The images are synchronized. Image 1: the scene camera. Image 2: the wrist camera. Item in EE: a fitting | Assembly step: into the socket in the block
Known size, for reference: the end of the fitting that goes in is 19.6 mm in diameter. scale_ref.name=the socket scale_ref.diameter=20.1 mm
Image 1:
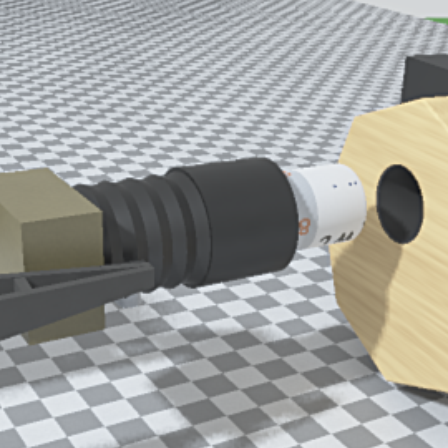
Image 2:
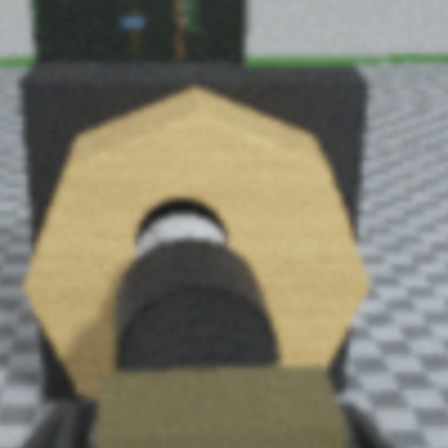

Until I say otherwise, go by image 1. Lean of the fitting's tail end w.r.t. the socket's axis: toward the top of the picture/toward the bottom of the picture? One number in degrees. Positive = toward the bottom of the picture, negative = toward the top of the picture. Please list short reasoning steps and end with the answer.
Leading end at (344, 202)
50 mm back along its center line: (163, 231)
If it were straight, that would be at (158, 227)
The difference has a component of 4.9 px toward the bottom of the picture
At about 4.49 px/mm, that's 4.9 / 4.49 = 1.1 mm
Its tail end leans asin(1.1 / 50) = 1° that way, so its leading end points toward the top of the picture
Answer: 1
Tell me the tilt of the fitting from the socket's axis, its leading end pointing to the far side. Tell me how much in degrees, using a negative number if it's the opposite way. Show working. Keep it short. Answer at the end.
If it were straight, the fitting would be seen about 57° from end-on
It's seen about 55° from end-on
Its tail end leans 57 - 55 = 2° to the near side, so its leading end points to the far side
Answer: 2
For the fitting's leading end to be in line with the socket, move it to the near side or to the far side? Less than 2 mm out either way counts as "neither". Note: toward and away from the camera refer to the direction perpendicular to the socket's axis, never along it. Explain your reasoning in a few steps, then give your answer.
Image 1: leading end at (344, 202), socket at (399, 204)
Image 2: leading end at (182, 259), socket at (181, 240)
Let g be the gap along the axis, d the offset away from image 1's camera, and s the offset downward in image 1
s ≈ -2.5 mm
In image 1 it looks 13.5 mm out along the axis: 0.81 g + 0.59 d = 13.5
In image 2 it looks 0.0 mm across the axis (right is positive): -0.92 d + 0.39 s = 0.0
Solving: g = 17.4 mm, d = -1.1 mm
Answer: neither
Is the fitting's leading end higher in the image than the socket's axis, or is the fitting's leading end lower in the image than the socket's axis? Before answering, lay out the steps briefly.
Leading end at (344, 202), socket at (399, 204)
Gap along the axis ≈ 17.5 mm
Pushed straight in, it lands at (400, 194)
Its miss has a component of 9.5 px toward the top of the picture
Scale that way ≈ 3.85 px/mm
Offset = 9.5 / 3.85 = 2.5 mm
Answer: higher
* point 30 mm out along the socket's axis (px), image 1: (300, 218)
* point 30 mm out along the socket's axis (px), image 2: (182, 296)
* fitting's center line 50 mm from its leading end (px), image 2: (200, 377)
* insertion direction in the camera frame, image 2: [-0.05, -0.43, 0.90]
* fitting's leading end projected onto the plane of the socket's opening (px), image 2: (181, 229)
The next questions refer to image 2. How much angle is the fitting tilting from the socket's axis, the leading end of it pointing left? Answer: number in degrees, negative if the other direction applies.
3
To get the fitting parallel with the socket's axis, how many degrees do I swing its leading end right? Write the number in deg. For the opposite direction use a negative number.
3
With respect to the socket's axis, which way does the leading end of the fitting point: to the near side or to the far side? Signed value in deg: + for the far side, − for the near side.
0
